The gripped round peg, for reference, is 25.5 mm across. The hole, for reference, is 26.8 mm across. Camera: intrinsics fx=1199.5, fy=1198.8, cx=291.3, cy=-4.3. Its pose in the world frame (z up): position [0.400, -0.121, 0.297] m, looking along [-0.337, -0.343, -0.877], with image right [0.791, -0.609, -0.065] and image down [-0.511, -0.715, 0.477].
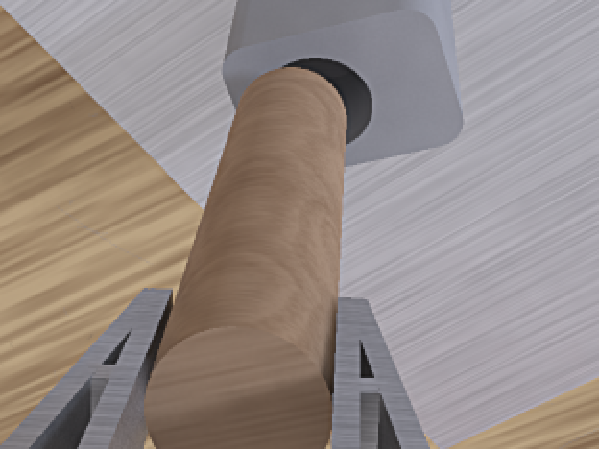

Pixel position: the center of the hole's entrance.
(316, 105)
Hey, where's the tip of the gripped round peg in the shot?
(291, 120)
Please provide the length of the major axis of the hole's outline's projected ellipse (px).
112
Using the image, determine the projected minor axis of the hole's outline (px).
93
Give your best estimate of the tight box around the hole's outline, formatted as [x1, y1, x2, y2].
[261, 58, 372, 150]
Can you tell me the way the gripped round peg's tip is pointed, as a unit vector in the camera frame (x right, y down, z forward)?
[0.06, -0.23, 0.97]
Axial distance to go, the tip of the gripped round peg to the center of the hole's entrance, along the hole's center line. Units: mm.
11 mm
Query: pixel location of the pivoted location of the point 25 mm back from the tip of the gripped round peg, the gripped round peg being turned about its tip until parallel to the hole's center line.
(283, 187)
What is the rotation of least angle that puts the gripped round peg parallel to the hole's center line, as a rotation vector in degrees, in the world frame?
[12, -9, 0]
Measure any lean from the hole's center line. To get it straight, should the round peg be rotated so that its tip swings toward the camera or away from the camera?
Toward the camera
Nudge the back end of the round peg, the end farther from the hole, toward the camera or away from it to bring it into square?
Away from it
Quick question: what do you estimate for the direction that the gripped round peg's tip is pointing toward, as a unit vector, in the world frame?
[-0.16, -0.21, -0.96]
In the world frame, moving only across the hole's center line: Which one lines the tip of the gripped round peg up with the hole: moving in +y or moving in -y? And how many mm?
6 mm -y
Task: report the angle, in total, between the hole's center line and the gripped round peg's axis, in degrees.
15.2
